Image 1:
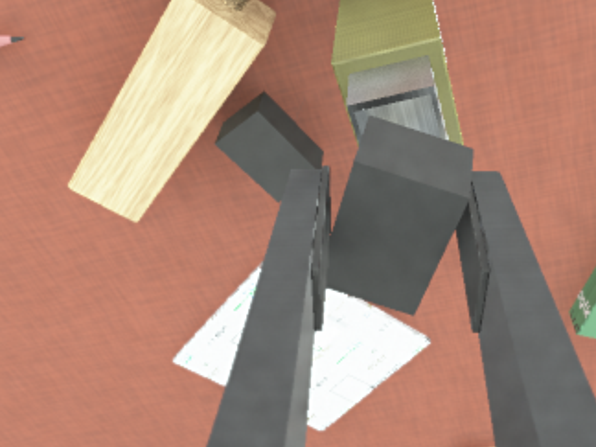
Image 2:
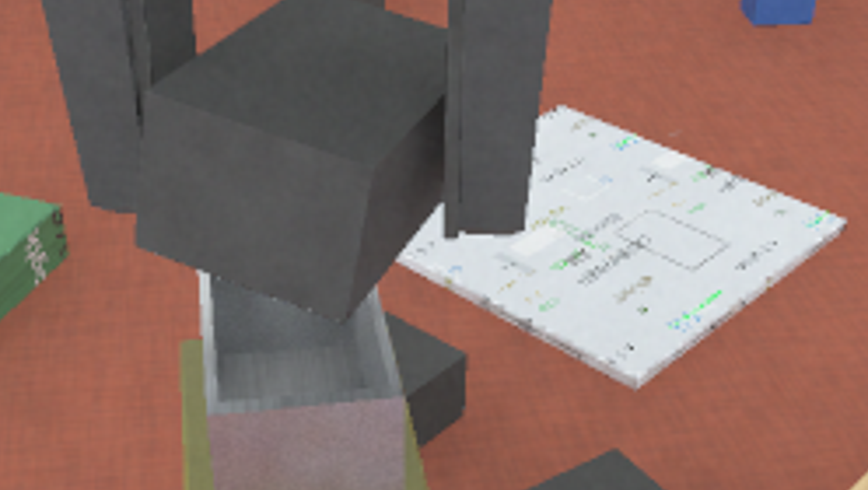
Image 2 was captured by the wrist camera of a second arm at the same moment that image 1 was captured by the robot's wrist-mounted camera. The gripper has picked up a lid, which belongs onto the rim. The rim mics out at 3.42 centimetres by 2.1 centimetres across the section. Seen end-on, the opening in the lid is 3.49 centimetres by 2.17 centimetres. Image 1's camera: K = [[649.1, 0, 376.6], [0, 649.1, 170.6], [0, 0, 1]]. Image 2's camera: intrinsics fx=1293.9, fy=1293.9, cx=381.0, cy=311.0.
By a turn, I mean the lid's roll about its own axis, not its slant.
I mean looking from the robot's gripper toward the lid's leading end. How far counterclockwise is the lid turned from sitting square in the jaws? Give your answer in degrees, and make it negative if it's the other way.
-14
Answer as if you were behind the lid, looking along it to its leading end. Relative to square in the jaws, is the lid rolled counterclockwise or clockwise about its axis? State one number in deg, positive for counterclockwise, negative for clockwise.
-14
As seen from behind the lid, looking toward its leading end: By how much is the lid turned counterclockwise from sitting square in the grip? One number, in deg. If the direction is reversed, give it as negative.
-14
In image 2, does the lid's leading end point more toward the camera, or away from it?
Away
